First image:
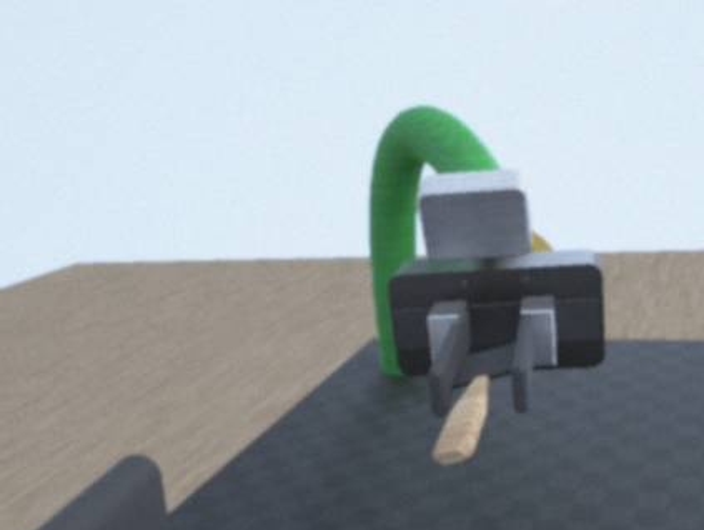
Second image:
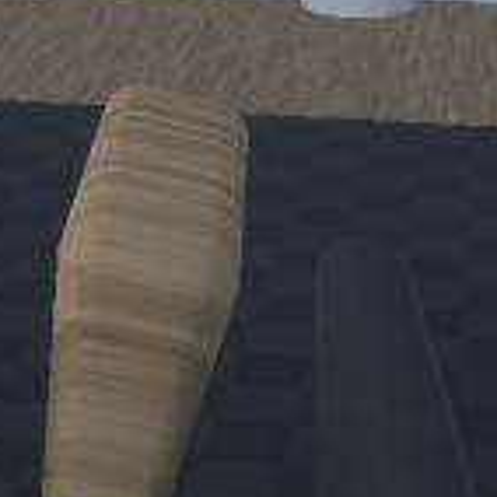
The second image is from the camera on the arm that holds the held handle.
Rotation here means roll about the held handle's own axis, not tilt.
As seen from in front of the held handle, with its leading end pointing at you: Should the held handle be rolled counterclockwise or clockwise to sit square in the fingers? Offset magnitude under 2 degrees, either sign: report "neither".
Clockwise

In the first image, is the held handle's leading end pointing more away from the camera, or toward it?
Toward

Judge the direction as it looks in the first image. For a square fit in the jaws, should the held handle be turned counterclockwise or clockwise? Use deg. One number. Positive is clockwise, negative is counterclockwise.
13
